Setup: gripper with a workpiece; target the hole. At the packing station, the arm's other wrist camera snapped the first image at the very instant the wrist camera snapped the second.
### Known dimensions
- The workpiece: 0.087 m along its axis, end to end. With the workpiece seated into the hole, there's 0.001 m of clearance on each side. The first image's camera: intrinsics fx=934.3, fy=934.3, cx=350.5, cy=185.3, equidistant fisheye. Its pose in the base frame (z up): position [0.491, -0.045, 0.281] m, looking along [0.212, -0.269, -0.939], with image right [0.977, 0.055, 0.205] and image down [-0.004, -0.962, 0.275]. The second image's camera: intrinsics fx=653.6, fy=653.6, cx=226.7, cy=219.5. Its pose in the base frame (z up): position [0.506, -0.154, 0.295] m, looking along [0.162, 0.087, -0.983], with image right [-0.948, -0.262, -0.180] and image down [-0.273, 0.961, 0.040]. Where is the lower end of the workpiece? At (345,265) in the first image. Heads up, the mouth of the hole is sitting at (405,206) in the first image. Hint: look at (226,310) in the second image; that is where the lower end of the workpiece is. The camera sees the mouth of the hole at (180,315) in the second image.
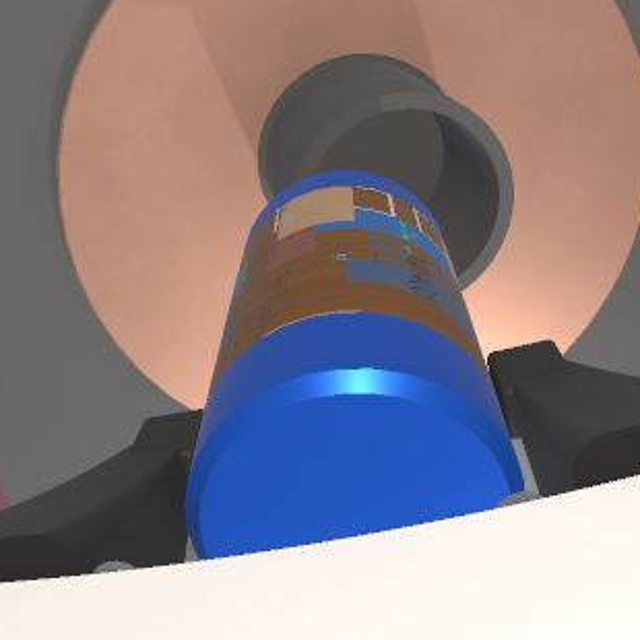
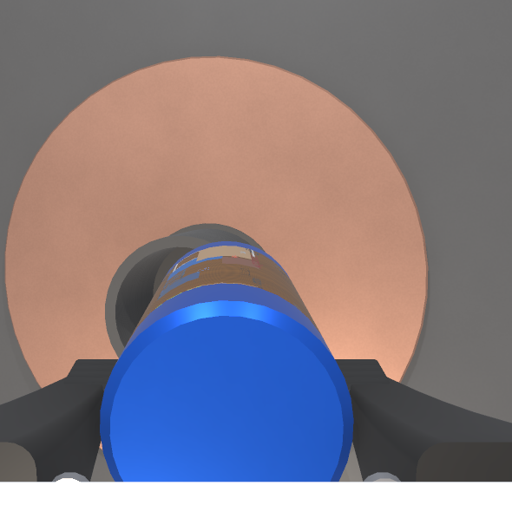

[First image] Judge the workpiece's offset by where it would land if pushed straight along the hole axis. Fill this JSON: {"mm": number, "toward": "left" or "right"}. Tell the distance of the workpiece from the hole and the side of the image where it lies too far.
{"mm": 15.8, "toward": "left"}
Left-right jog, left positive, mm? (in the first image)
-15.8 mm
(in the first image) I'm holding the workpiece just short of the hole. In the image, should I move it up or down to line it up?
up
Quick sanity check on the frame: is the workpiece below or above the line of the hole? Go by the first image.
Below
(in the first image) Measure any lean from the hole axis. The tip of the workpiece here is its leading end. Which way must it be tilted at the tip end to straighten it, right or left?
left
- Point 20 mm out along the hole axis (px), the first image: (431,236)
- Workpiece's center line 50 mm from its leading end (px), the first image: (350,382)
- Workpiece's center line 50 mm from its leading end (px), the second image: (226,361)
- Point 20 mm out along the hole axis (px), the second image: (163,328)
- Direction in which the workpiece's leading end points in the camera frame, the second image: [0.00, -0.08, 1.00]
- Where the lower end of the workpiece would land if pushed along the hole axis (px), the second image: (233,303)
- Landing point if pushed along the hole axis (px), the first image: (333,246)
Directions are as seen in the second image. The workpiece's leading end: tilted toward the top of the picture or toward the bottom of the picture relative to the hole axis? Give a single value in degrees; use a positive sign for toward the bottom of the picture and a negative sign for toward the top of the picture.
-2
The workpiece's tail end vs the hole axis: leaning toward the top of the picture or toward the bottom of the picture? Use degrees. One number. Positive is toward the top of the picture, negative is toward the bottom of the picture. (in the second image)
-2
